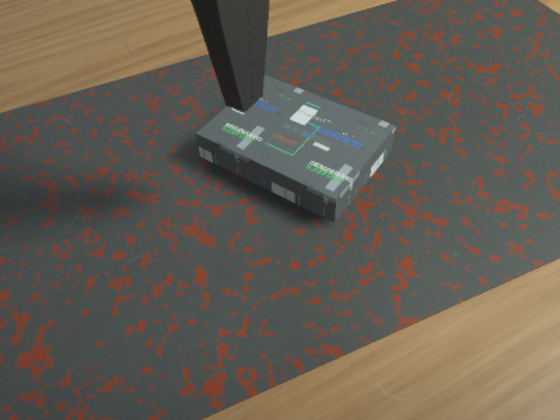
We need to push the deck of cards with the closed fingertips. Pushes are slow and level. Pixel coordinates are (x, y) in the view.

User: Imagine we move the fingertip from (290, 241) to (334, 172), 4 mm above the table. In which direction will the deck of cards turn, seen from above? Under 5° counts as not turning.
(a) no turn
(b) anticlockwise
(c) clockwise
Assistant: b
